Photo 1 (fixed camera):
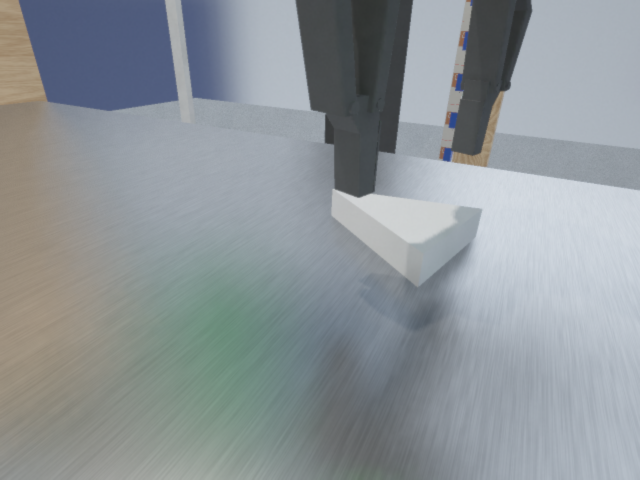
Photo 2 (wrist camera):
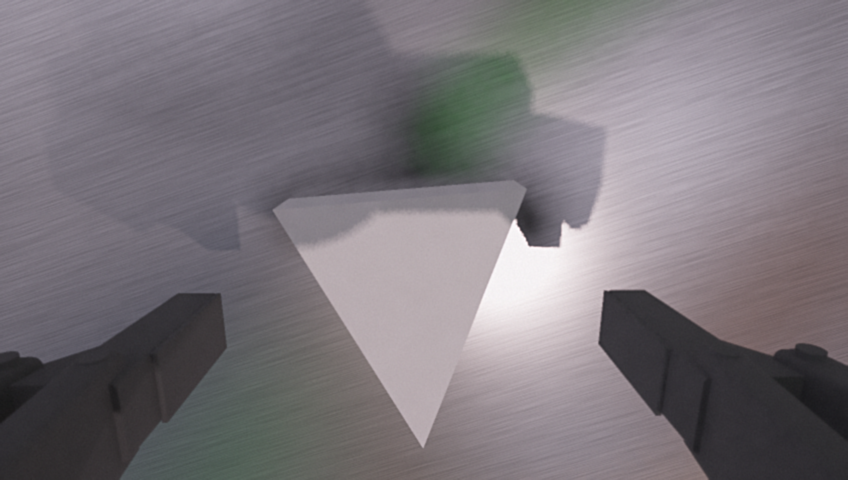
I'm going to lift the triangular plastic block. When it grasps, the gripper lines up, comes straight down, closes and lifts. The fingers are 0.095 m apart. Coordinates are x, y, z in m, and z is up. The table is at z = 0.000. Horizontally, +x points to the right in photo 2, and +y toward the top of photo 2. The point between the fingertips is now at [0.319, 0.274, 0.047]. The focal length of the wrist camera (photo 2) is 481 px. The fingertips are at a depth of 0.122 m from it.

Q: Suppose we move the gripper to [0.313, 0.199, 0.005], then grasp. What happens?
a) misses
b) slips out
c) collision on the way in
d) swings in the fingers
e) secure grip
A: a
